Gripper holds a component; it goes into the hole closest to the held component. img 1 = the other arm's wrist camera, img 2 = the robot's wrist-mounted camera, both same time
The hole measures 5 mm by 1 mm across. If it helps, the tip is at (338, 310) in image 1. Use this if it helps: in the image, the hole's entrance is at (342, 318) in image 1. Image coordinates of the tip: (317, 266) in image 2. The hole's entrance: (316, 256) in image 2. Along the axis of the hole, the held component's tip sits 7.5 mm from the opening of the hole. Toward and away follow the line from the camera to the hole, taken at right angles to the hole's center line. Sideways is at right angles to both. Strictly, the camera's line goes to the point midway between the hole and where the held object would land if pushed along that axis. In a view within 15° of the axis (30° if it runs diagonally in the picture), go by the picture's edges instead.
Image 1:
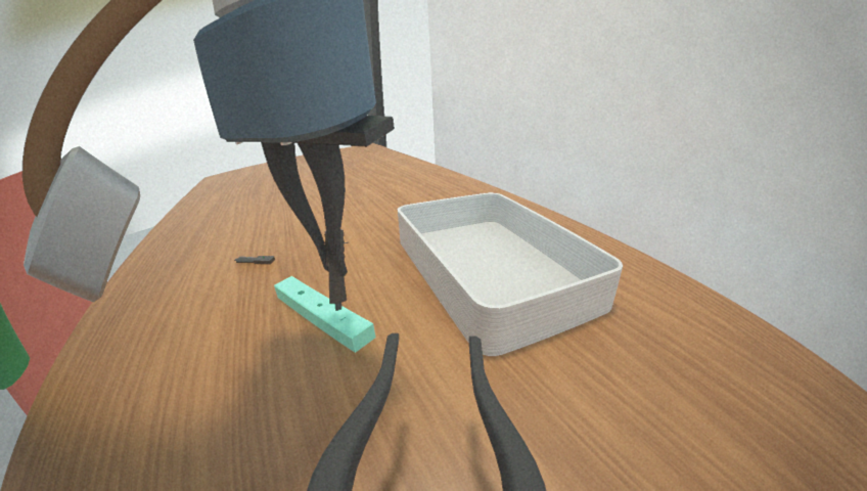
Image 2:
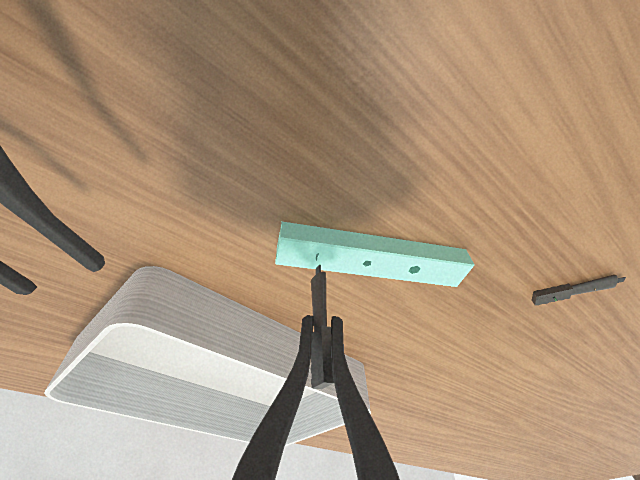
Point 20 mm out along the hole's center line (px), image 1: (336, 292)
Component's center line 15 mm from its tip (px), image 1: (337, 287)
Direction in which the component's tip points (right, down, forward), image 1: [-0.04, 0.95, 0.30]
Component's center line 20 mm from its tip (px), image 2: (319, 307)
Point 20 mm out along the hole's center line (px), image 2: (318, 290)
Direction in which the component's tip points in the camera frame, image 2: [-0.04, -0.80, 0.60]
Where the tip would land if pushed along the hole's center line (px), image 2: (317, 255)
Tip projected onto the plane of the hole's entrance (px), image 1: (341, 319)
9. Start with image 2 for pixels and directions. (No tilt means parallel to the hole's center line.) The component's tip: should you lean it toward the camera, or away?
away
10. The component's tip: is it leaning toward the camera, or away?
toward
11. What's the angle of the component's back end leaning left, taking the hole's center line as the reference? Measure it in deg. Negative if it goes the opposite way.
0.5
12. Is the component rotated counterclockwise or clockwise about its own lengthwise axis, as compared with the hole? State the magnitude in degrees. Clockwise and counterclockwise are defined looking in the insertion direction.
Hard to tell from this view: probably between 24.0 degrees clockwise and 10.0 degrees counterclockwise. I'd look again from closer, or from another side.
